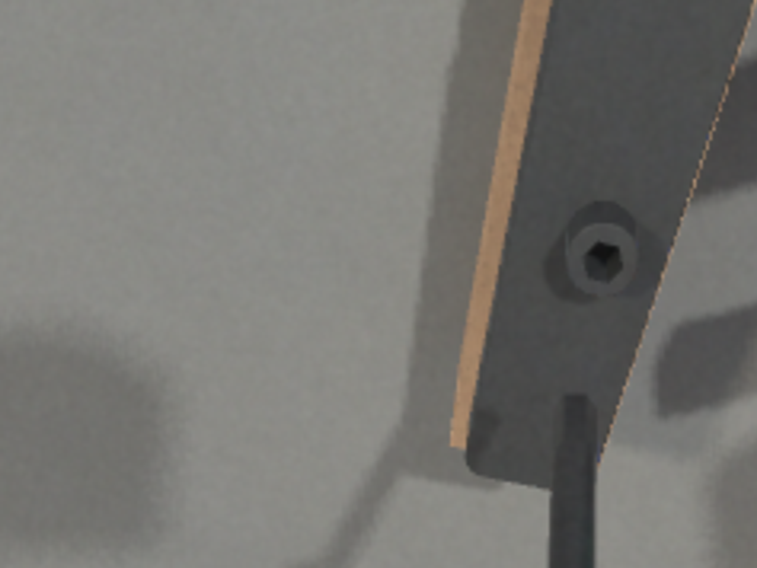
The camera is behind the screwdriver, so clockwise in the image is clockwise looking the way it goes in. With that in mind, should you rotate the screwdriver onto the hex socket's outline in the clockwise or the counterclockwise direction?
Rotate it in the clockwise direction.
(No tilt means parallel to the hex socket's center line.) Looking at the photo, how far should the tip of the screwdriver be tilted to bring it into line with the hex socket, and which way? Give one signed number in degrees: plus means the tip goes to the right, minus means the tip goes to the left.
-1.8°
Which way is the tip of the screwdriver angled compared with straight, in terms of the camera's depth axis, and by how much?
Toward the camera, 7.8°
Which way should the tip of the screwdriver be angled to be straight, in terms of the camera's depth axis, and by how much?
Away from the camera, 7.8°
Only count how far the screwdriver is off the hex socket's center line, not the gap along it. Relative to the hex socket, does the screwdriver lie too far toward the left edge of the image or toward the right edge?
It lies too far toward the left edge.
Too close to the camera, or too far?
Too far.
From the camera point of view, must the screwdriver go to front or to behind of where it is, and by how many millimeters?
To front, 9.1 mm
